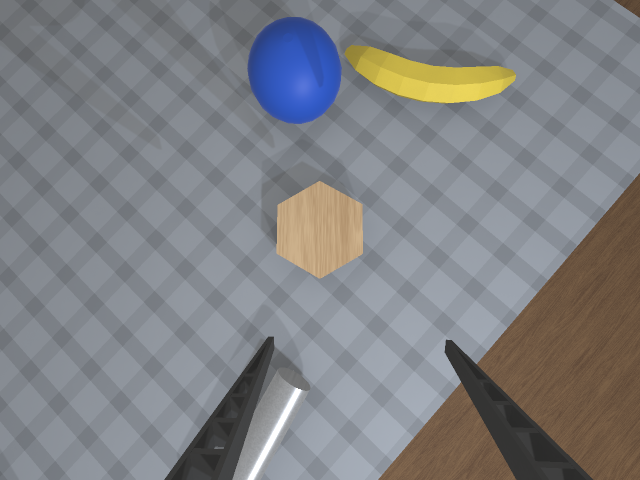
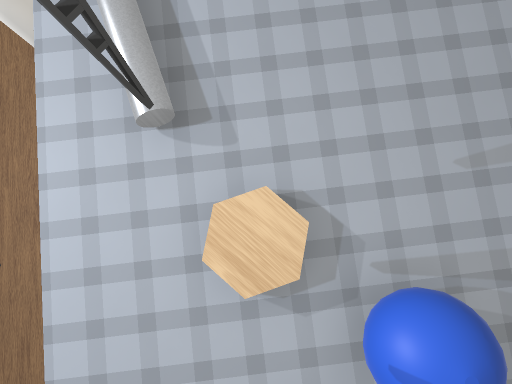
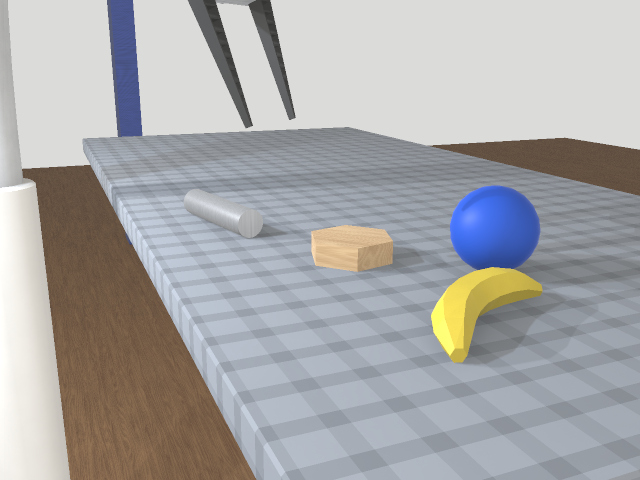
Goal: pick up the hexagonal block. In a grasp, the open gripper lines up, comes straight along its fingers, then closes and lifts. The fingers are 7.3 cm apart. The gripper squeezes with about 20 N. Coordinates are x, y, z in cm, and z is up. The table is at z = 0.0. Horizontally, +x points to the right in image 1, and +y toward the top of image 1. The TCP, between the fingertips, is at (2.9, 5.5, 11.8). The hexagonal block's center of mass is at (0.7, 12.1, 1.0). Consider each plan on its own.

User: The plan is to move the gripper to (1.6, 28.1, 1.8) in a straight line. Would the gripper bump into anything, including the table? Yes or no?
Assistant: Yes

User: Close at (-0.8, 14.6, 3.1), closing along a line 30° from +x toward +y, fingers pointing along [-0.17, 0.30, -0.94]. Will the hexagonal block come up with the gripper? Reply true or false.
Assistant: false

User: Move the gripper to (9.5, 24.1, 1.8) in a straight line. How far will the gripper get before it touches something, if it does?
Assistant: About 21.1 cm

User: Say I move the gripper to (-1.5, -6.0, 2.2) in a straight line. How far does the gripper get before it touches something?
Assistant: About 14.6 cm
